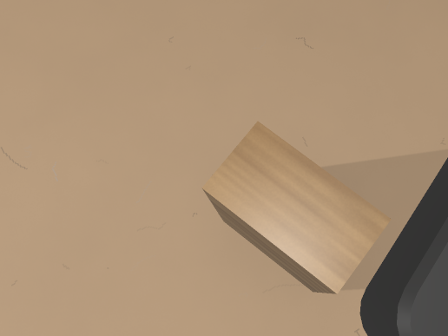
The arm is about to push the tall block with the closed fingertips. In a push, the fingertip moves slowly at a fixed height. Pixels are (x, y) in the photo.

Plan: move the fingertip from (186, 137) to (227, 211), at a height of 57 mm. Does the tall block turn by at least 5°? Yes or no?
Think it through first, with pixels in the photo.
In the photo, it goes mostly down.
The center of mass is at (289, 220). Projected to the push's height, it's at (291, 214).
The push's line passes left of the center of mass.
Pushing down, left of the center of mass, turns it counterclockwise.
Answer: Yes
